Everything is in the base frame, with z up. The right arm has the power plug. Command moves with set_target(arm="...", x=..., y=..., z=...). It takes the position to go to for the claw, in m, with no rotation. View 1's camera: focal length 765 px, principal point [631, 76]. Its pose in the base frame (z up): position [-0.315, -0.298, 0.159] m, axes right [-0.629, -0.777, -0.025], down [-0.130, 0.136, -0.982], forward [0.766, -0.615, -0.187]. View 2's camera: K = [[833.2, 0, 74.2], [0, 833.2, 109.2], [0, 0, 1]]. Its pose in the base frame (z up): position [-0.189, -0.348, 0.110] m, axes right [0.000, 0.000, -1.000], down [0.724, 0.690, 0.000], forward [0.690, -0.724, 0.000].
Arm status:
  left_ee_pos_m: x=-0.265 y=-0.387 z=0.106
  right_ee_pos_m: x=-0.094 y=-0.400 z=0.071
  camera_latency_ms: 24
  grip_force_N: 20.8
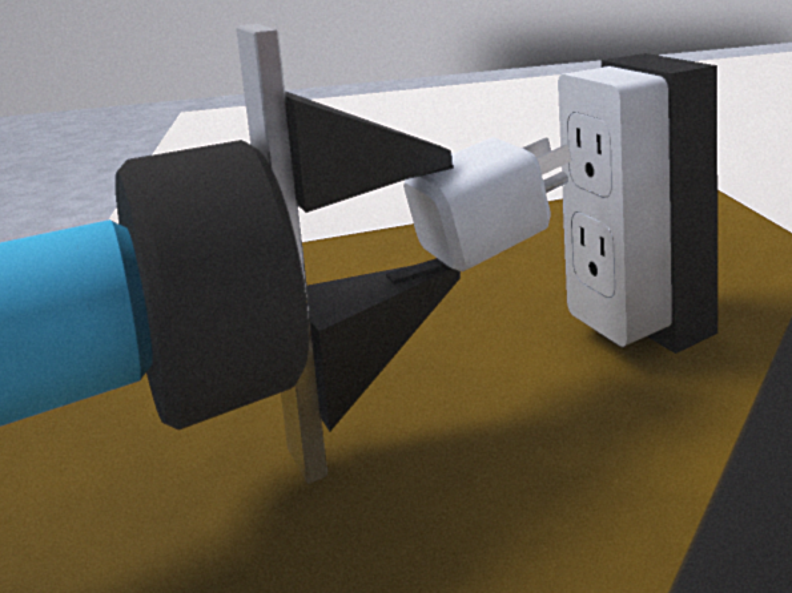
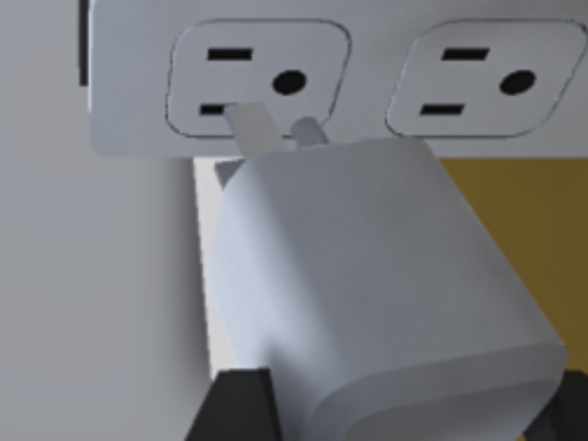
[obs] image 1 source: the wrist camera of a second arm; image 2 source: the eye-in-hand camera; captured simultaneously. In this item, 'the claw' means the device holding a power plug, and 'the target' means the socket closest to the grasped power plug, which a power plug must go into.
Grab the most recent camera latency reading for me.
24 ms
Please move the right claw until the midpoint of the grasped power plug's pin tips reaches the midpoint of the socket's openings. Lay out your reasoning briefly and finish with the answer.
Now at x=-0.094 y=-0.400 z=0.071
Move by x=0.001 y=-0.012 z=0.000
x: -0.094 + 0.001 = -0.093
y: -0.400 - 0.012 = -0.412
z: 0.071 + 0.000 = 0.071
So: set_target(arm="right", x=-0.093, y=-0.412, z=0.071)
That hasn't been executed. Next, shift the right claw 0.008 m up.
set_target(arm="right", x=-0.094, y=-0.400, z=0.079)
